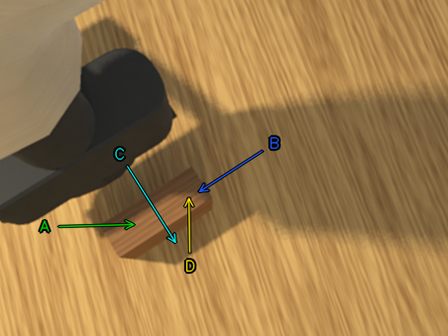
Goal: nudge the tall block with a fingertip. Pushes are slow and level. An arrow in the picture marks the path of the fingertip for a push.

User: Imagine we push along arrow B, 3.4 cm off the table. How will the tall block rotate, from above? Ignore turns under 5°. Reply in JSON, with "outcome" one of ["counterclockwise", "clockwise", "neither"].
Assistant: {"outcome": "neither"}
